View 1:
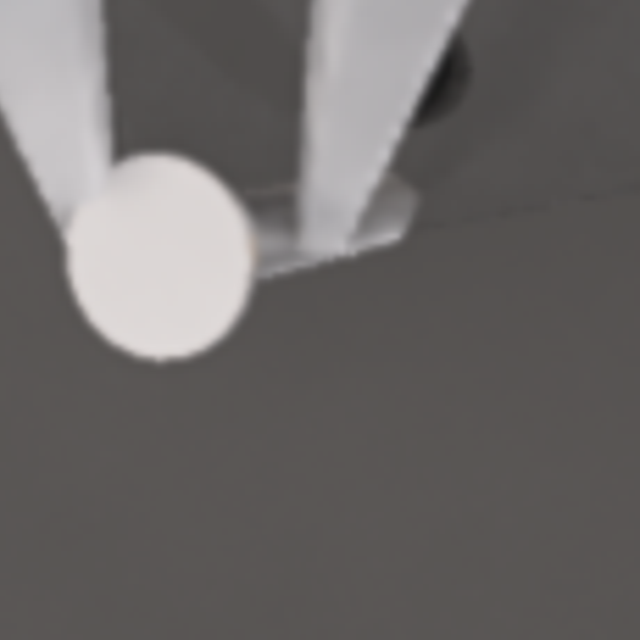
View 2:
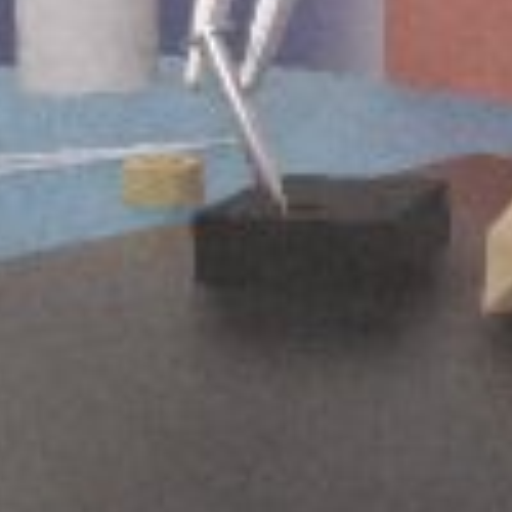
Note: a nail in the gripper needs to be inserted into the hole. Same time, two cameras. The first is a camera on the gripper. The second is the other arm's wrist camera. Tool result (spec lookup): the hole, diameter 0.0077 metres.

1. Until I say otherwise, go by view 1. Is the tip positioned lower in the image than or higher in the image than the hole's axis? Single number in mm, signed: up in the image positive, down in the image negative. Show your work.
Tip at (416, 197), hole at (413, 69)
Gap along the axis ≈ 0.3 mm
Pushed straight in, it lands at (416, 196)
Its miss has a component of 127.1 px down in the image
Scale that way ≈ 15.04 px/mm
Offset = 127.1 / 15.04 = 8.5 mm
Answer: -8.5
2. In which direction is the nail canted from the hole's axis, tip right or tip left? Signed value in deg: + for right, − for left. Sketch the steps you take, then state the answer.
Tip at (416, 197)
30 mm back along its center line: (223, 241)
If it were straight, that would be at (463, 252)
The difference has a component of 237.0 px left
At about 18.22 px/mm, that's 237.0 / 18.22 = 13.0 mm
Its rear end leans asin(13.0 / 30) = 26° that way, so its tip points right
Answer: 26
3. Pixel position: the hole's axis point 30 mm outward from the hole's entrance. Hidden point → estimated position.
(460, 96)
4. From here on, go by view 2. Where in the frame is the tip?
(283, 213)
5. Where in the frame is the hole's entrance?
(305, 206)
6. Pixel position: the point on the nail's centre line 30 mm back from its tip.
(222, 71)
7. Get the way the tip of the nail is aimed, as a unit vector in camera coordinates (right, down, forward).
[0.41, 0.89, -0.19]
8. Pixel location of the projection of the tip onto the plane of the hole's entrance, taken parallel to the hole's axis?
(283, 214)
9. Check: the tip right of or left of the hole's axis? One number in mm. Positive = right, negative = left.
-4.3
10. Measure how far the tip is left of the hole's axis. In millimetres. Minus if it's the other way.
4.3
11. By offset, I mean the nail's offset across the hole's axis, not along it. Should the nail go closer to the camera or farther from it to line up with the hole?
Farther
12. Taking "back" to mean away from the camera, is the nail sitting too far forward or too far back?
too far forward
